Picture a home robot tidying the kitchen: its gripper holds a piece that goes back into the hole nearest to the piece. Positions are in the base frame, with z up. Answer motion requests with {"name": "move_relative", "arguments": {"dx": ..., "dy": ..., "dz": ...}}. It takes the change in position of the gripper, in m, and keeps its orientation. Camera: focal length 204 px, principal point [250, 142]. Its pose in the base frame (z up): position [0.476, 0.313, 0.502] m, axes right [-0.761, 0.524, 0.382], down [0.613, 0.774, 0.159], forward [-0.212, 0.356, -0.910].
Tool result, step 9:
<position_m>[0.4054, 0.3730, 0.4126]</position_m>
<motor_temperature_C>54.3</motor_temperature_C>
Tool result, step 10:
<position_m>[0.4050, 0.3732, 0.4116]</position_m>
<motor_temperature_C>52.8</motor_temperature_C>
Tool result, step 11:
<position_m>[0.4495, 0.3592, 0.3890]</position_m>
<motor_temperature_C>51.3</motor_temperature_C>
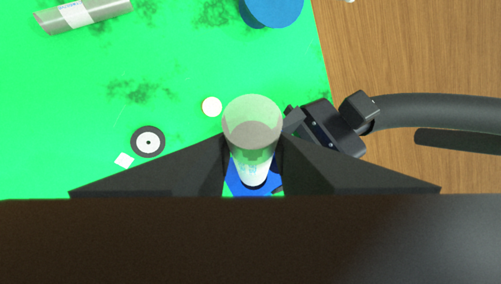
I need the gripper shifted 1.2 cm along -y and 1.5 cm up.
{"name": "move_relative", "arguments": {"dx": 0.0000, "dy": -0.0120, "dz": 0.0150}}

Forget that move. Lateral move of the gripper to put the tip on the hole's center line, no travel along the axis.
{"name": "move_relative", "arguments": {"dx": -0.0005, "dy": 0.0003, "dz": 0.0002}}
